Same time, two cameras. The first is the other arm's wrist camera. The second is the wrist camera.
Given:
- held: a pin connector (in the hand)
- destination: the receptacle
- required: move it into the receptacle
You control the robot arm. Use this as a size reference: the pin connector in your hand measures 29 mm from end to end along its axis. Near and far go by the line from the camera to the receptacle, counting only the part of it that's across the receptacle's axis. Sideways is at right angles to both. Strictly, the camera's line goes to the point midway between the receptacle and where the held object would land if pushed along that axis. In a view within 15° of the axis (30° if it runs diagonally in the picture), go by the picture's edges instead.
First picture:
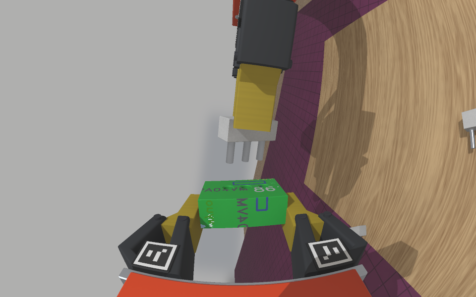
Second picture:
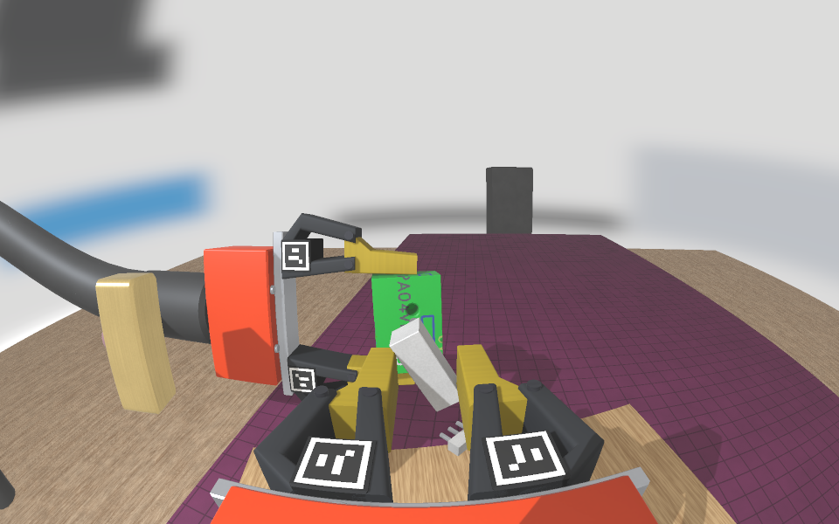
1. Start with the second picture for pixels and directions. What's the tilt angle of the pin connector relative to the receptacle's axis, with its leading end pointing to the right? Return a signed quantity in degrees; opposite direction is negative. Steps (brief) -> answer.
Leading end at (427, 342)
20 mm back along its center line: (427, 363)
If it were straight, that would be at (434, 358)
The difference has a component of 7.8 px to the left
At about 2.41 px/mm, that's 7.8 / 2.41 = 3.2 mm
Its rear end leans asin(3.2 / 20) = 9° that way, so its leading end points to the right
So: 9
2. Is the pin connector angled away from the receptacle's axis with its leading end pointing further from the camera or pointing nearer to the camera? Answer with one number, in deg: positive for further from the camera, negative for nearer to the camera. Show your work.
Leading end at (427, 342)
20 mm back along its center line: (427, 363)
If it were straight, that would be at (434, 358)
The difference has a component of 3.3 px further from the camera
At about 2.16 px/mm, that's 3.3 / 2.16 = 1.5 mm
Its rear end leans asin(1.5 / 20) = 4° that way, so its leading end points nearer to the camera
So: -4
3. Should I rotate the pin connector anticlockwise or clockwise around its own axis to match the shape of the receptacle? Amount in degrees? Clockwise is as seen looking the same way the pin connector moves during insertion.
Clockwise, 28 deg
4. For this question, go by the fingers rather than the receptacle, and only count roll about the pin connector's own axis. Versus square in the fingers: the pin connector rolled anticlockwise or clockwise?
Anticlockwise
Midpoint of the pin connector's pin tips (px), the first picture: (245, 160)
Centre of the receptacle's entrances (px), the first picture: (246, 186)
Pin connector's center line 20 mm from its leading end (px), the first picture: (248, 131)
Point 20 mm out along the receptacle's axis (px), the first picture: (245, 157)
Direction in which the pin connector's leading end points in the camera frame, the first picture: [-0.10, 0.96, 0.26]
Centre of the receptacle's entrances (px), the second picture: (413, 332)
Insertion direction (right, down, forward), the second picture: [-0.12, -0.09, 0.99]
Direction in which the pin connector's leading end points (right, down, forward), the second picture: [0.01, -0.22, 0.98]
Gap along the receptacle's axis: 16.7 mm
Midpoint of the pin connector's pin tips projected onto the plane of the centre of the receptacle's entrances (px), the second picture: (422, 331)
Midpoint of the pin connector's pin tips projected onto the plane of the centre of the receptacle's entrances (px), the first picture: (245, 184)
